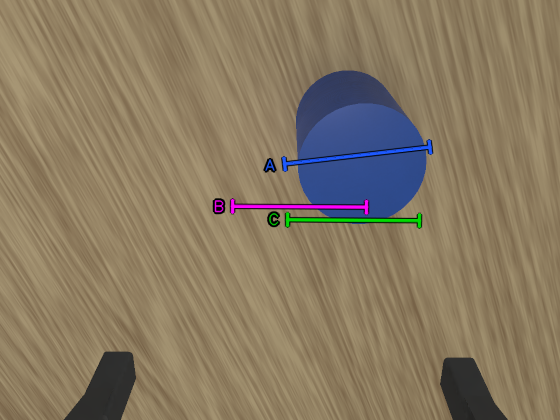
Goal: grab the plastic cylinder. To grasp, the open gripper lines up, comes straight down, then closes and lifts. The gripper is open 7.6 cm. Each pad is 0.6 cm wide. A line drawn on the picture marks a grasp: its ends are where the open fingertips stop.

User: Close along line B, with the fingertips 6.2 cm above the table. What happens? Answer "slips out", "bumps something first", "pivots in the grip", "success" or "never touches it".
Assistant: bumps something first
